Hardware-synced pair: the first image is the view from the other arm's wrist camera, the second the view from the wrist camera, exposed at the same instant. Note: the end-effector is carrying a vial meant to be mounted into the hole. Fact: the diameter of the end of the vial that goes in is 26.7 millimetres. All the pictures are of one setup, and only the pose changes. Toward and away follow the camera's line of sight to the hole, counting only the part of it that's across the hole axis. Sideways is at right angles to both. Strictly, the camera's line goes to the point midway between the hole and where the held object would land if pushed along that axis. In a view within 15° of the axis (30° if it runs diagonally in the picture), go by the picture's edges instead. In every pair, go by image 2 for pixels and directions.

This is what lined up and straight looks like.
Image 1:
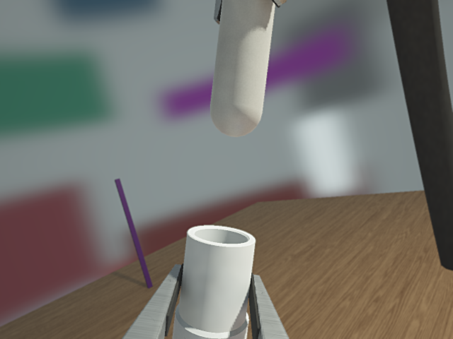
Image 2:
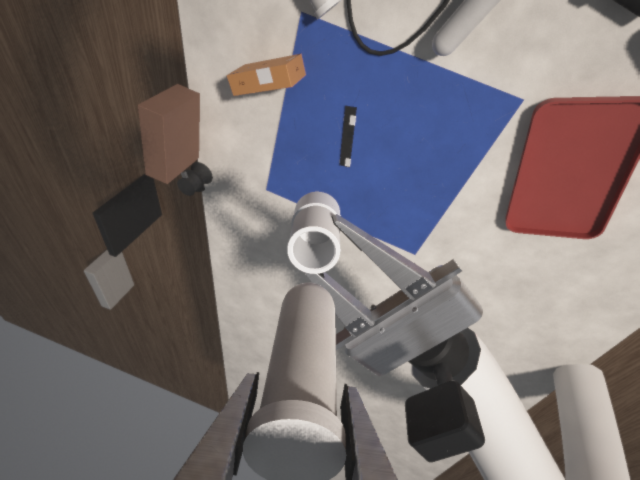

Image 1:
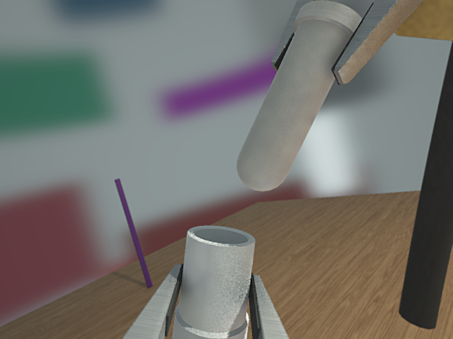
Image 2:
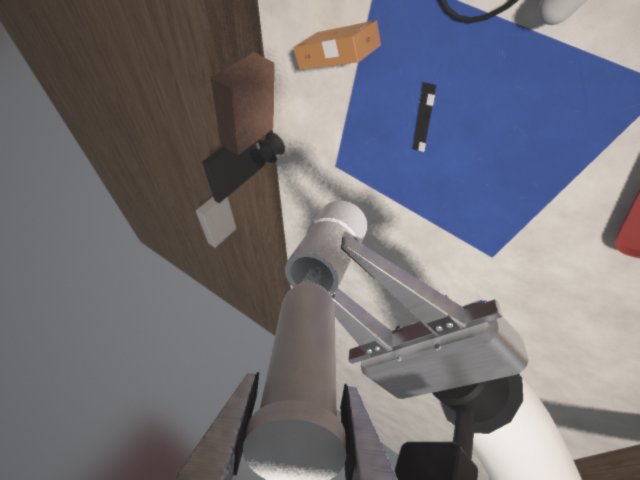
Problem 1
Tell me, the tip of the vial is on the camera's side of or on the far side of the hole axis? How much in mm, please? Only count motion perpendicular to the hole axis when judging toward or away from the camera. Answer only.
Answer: 12 mm to the camera's side

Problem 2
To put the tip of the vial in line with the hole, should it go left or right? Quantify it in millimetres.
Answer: 4 mm left

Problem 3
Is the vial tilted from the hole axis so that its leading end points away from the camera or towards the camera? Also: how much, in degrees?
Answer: 13.9° away

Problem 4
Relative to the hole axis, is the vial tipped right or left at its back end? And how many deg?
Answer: 12.8° right

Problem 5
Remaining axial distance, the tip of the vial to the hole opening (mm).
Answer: 26 mm

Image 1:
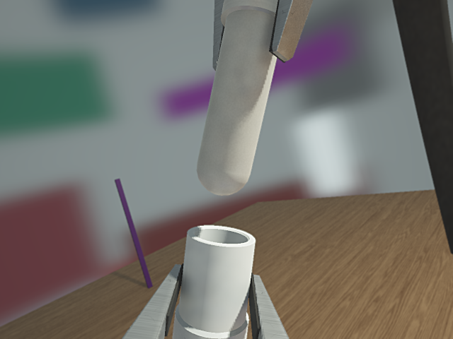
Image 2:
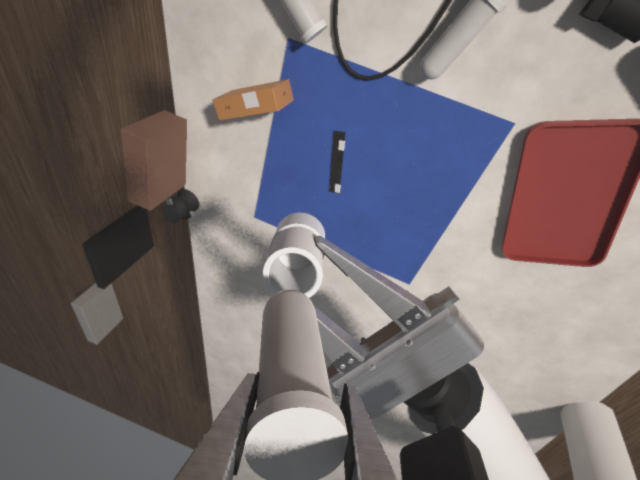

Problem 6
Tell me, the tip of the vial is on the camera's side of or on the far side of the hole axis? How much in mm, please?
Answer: 6 mm to the far side

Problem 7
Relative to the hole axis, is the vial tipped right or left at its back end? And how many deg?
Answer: 7.2° right

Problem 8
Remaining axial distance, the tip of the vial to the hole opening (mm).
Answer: 21 mm
